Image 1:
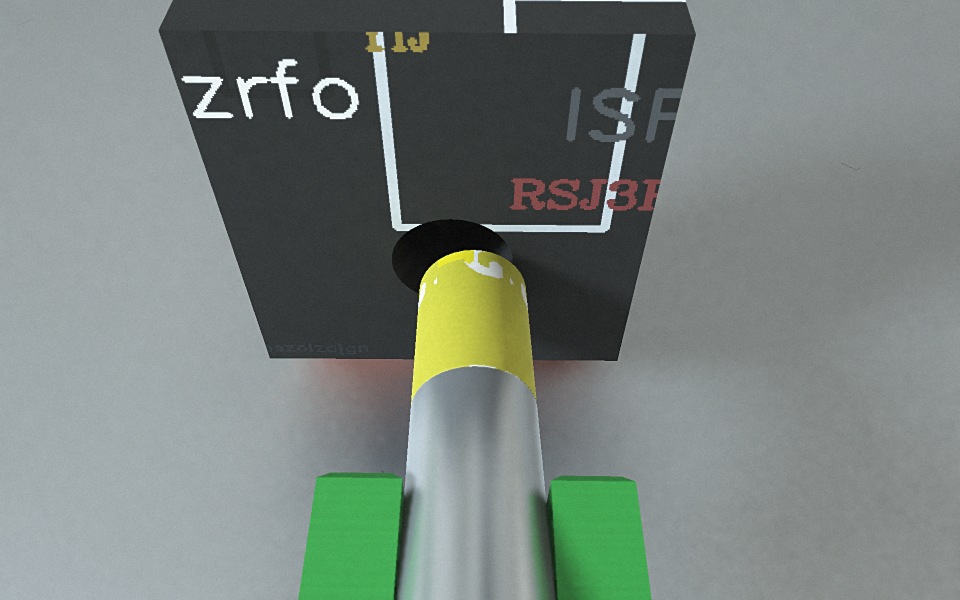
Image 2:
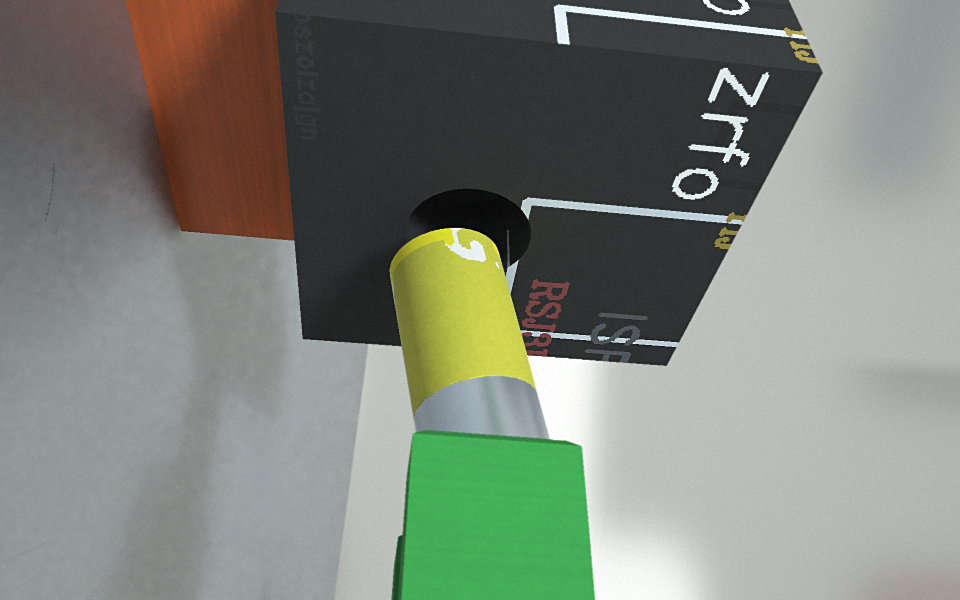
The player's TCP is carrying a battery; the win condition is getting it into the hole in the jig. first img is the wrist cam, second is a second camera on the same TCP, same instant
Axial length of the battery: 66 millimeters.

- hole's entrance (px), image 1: [452, 262]
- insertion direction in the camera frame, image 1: [0.00, -0.77, 0.64]

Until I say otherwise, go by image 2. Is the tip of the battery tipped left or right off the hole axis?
left

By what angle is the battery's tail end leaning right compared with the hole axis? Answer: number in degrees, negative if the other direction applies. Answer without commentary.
11

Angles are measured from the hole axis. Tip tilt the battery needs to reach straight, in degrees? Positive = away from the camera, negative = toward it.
+2°

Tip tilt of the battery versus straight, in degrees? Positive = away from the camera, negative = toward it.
-2°
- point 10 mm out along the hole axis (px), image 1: [450, 307]
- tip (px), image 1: [472, 292]
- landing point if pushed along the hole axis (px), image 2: [445, 248]
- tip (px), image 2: [444, 264]
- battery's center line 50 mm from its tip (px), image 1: [475, 544]

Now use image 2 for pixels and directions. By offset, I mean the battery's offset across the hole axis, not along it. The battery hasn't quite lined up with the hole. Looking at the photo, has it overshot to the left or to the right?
It has overshot to the left.

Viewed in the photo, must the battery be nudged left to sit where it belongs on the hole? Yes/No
No
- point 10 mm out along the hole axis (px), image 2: [467, 281]

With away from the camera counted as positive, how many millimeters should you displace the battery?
-3 mm

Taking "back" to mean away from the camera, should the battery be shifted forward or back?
forward
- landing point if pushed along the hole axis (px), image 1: [473, 276]
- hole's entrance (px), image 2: [468, 235]
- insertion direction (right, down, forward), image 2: [0.00, -0.77, 0.64]
